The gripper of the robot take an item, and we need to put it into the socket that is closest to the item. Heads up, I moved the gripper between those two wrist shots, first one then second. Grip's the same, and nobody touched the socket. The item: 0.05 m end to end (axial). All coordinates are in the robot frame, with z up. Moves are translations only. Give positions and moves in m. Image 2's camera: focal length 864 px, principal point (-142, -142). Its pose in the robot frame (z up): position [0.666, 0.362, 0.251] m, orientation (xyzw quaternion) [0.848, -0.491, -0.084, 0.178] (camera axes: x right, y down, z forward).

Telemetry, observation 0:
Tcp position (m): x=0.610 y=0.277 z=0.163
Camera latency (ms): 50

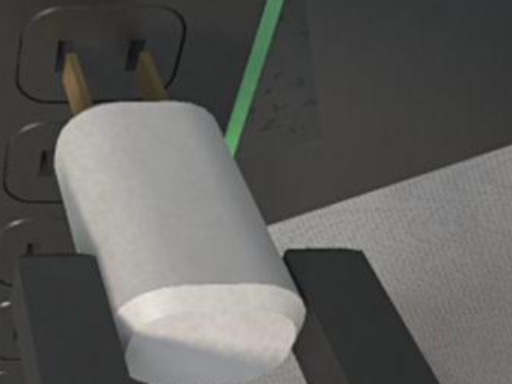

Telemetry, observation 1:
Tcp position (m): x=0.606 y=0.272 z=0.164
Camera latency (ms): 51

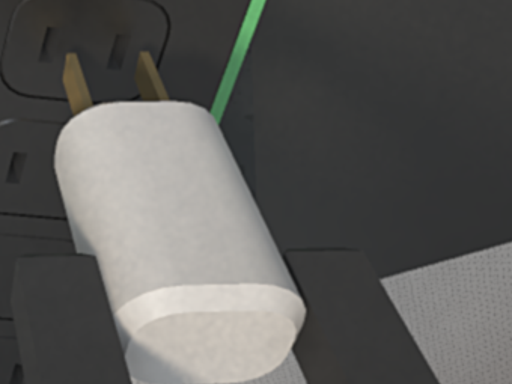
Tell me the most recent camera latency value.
51 ms
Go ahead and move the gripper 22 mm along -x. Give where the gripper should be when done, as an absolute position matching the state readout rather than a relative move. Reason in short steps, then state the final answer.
Now at x=0.606 y=0.272 z=0.164
Move by x=-0.022 y=0.000 z=0.000
x: 0.606 - 0.022 = 0.584
y: 0.272 + 0.000 = 0.272
z: 0.164 + 0.000 = 0.164
Final answer: x=0.584 y=0.272 z=0.164
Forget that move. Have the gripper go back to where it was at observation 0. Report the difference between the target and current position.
x=0.004 y=0.005 z=-0.001
